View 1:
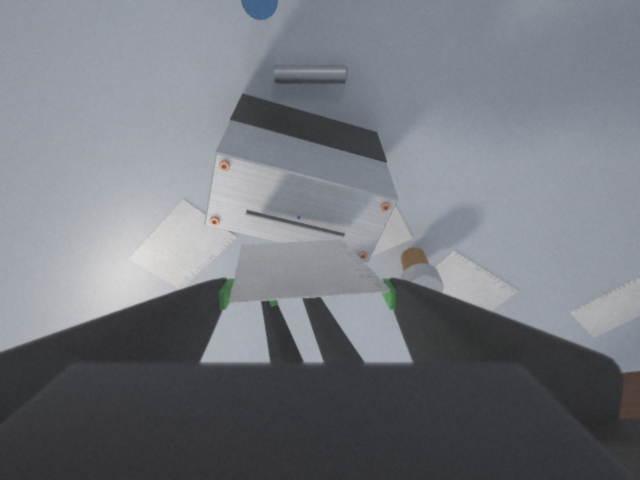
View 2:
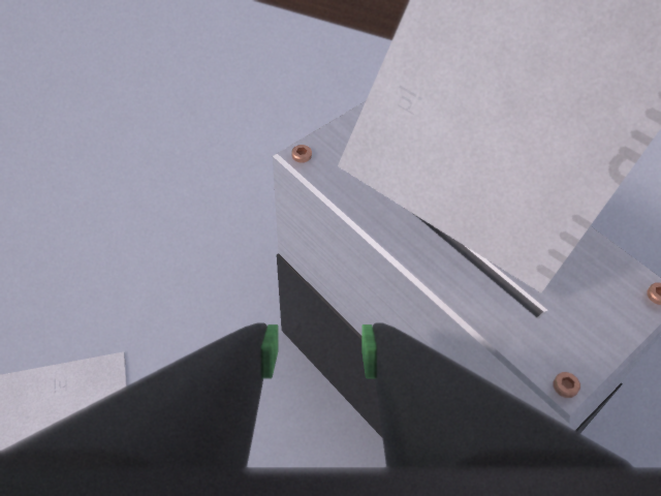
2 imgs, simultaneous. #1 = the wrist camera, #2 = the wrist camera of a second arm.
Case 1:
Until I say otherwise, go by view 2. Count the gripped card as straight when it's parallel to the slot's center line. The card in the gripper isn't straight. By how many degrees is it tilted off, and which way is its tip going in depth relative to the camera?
22°, tip toward the camera
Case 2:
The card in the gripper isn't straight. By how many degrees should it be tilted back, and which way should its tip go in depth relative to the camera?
22°, tip away from the camera
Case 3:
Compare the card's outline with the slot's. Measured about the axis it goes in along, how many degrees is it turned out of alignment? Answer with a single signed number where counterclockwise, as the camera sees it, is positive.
+16 degrees
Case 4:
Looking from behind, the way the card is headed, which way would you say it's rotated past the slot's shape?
Counterclockwise.
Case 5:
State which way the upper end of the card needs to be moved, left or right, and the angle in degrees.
Left, 14 degrees
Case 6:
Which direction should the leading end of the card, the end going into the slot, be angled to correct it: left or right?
right
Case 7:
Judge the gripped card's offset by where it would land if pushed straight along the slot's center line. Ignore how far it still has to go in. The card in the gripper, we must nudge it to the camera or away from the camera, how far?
Away from the camera, 5.2 mm.
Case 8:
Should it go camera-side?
No.
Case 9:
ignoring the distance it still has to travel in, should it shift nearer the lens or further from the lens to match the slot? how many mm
further from the lens, 5.2 mm
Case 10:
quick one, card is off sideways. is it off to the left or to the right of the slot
to the left
